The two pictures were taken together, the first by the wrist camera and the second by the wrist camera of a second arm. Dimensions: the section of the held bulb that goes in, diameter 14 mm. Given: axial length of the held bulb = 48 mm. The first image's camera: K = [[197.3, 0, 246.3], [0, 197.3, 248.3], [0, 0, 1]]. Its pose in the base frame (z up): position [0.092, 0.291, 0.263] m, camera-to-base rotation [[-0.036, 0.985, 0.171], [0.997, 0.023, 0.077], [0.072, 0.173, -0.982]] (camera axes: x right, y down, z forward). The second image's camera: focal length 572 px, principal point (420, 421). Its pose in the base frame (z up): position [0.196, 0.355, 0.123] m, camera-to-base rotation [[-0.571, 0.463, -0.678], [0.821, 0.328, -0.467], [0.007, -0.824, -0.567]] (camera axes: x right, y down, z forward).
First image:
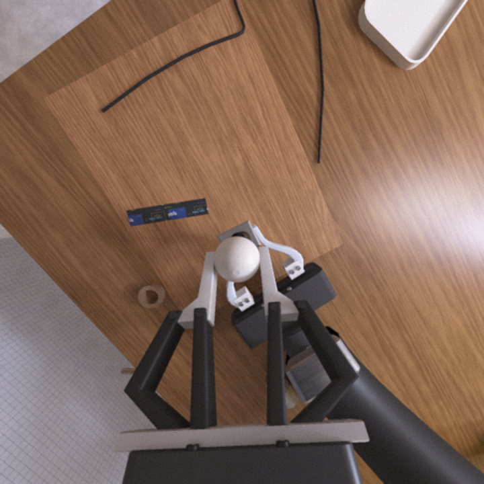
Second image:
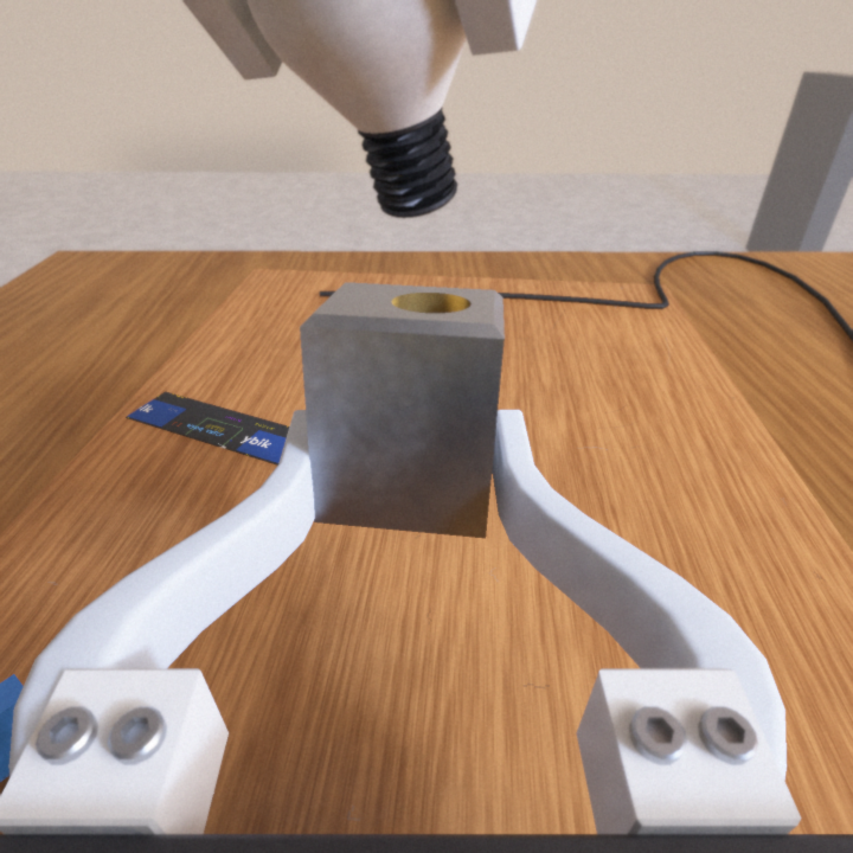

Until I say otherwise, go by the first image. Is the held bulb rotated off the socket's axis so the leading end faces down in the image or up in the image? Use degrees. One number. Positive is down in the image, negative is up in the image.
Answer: -25

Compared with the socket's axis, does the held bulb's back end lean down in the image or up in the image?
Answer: down

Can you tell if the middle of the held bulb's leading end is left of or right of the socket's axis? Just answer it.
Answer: left

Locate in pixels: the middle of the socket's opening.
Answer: (242, 239)

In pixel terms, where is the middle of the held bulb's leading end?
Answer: (238, 239)

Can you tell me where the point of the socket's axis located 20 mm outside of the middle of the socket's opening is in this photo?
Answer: (242, 239)

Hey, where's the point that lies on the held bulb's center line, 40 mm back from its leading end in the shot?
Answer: (236, 265)

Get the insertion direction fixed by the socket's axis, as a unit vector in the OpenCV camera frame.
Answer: [-0.01, -0.05, 1.00]

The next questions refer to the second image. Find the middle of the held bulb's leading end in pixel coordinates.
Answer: (418, 198)

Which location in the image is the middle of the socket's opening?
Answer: (431, 302)

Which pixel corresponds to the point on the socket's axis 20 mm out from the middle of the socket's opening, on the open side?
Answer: (435, 183)

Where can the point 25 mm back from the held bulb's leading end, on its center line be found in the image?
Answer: (378, 28)

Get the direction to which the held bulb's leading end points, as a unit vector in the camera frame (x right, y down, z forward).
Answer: [0.22, 0.66, 0.72]

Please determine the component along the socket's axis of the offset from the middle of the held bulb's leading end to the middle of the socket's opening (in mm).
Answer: 17.5 mm

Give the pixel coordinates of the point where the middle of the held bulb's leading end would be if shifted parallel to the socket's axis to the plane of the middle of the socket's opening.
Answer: (416, 299)

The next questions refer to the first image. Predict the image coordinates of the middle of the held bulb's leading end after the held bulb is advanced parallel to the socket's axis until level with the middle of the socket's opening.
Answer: (239, 239)

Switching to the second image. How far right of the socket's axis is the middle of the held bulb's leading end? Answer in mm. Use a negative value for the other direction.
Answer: -2.7
